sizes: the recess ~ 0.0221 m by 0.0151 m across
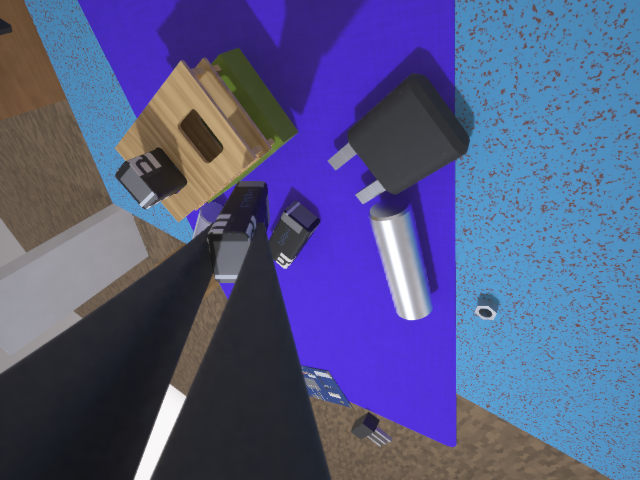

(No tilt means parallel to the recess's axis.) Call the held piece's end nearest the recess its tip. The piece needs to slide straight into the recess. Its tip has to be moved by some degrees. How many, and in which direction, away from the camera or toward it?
19 degrees, toward the camera.
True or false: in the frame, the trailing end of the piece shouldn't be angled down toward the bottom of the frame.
True
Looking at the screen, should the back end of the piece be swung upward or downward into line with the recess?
upward
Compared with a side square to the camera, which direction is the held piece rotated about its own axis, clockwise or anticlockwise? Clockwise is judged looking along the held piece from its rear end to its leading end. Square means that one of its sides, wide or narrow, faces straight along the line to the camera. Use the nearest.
Anticlockwise
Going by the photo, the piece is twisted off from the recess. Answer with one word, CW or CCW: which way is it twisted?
CW
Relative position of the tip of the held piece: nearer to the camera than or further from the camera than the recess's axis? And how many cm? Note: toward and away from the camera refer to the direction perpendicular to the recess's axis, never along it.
Nearer, 0.93 cm
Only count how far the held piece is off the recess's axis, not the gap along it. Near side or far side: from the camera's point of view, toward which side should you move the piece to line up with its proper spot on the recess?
Far side
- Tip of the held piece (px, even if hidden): [253, 202]
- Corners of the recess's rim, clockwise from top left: [192, 106], [225, 148], [207, 165], [175, 126]
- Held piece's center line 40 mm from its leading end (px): [235, 247]
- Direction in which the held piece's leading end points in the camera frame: [0.00, -0.50, 0.87]
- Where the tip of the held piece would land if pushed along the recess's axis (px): [258, 199]
